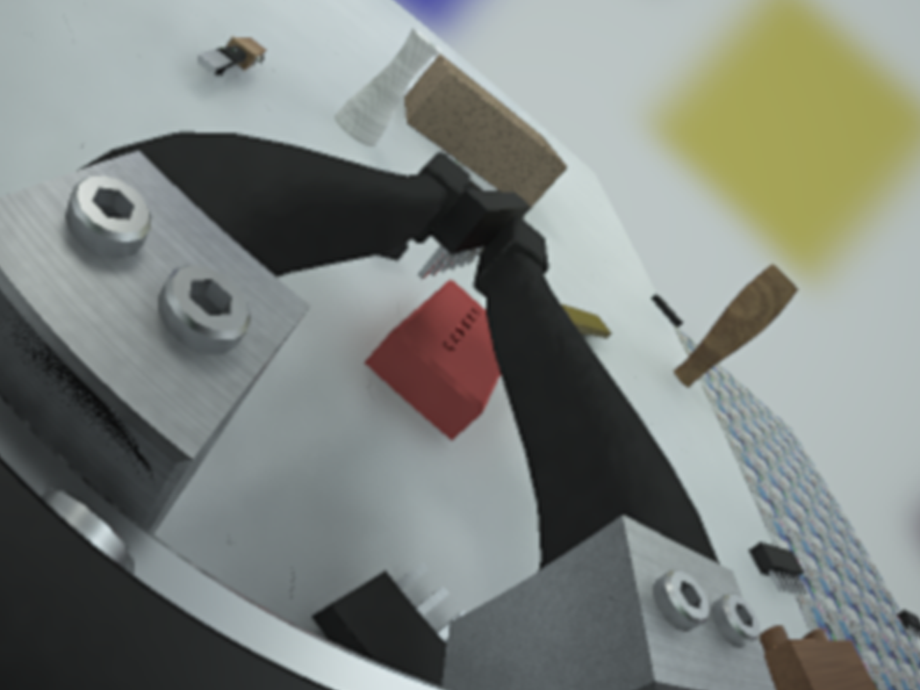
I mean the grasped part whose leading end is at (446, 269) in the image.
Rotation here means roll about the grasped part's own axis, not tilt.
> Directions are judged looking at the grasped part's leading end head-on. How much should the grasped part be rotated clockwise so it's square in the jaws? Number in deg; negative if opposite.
+22

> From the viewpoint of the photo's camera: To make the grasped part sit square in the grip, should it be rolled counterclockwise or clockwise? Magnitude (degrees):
22° counterclockwise
